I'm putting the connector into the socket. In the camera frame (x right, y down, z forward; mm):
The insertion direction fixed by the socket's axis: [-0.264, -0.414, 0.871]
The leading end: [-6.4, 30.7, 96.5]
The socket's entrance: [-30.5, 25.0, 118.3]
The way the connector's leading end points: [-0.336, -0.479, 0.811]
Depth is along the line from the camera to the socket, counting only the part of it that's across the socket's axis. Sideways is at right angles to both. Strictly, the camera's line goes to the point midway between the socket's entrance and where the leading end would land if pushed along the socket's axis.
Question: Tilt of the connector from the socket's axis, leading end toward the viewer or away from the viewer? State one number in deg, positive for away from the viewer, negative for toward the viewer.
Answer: -5

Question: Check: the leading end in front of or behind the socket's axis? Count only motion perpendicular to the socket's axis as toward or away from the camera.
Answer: in front

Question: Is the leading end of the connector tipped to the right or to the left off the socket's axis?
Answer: left

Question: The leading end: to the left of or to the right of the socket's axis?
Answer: right
